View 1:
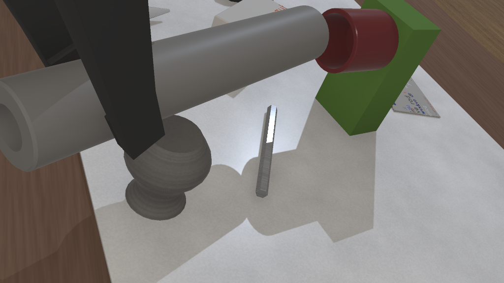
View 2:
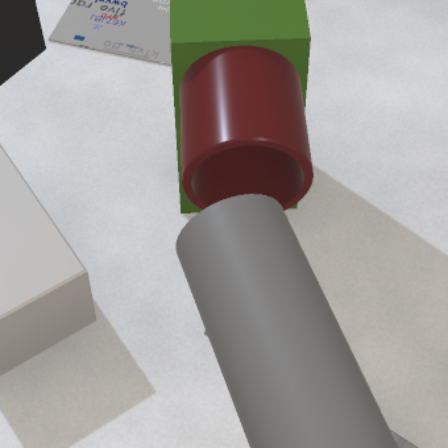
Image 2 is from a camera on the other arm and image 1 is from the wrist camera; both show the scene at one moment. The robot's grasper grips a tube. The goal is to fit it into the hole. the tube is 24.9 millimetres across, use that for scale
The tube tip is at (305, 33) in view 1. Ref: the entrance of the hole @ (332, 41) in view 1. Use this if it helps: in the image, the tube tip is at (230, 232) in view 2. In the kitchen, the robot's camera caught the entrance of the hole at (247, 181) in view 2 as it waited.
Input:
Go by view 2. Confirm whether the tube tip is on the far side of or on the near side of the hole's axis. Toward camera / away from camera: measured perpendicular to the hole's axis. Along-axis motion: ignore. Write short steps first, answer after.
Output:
View 2: tip at (230, 232), hole at (247, 181)
View 1: tip at (305, 33), hole at (332, 41)
Let g be the gap along the axis, d the offset away from view 2's camera, and s the offset to the right in view 2
s ≈ -4.7 mm
In view 2 it looks 10.5 mm out along the axis: 0.79 g + 0.61 d + 0.01 s = 10.5
In view 1 it looks -3.9 mm across the axis (down is positive): 0.85 d + 0.53 s = -3.9
Solving: g = 14.6 mm, d = -1.7 mm
=> near side
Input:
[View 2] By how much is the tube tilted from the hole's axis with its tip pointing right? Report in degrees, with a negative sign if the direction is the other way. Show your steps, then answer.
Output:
Tip at (230, 232)
30 mm back along its center line: (281, 351)
If it were straight, that would be at (238, 359)
The difference has a component of 43.9 px right
At about 5.11 px/mm, that's 43.9 / 5.11 = 8.6 mm
Its tail end leans asin(8.6 / 30) = 17° that way, so its tip points left
=> -17
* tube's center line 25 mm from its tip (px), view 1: (272, 43)
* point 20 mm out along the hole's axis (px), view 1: (301, 42)
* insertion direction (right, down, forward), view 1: [0.80, -0.14, 0.58]
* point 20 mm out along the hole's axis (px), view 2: (254, 256)
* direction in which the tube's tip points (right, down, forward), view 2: [-0.33, -0.67, 0.66]
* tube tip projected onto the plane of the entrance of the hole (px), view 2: (227, 178)
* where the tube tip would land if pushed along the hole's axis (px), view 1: (328, 33)
